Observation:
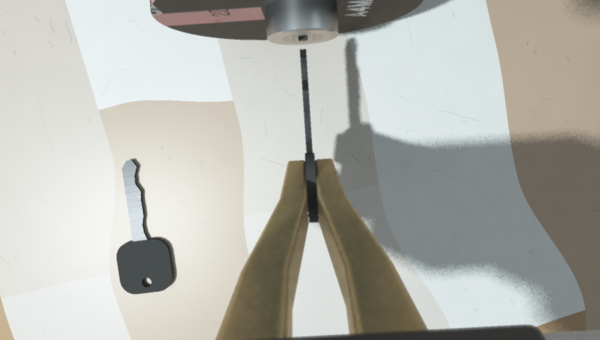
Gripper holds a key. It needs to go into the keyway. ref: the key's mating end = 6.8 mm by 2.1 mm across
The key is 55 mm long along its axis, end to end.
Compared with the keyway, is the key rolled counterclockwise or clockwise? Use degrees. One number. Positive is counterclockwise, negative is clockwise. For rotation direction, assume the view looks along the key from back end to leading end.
0

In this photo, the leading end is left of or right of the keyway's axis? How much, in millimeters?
0.2 mm left

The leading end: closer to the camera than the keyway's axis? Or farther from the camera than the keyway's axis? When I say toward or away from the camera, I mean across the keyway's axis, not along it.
farther

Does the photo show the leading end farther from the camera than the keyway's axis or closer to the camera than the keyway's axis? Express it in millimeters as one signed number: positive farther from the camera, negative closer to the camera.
8.9
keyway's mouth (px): (302, 38)
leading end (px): (302, 49)
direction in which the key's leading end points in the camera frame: [-0.07, -1.00, -0.06]
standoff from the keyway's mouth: 1.9 mm
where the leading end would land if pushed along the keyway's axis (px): (302, 43)
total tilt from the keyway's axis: 0 deg
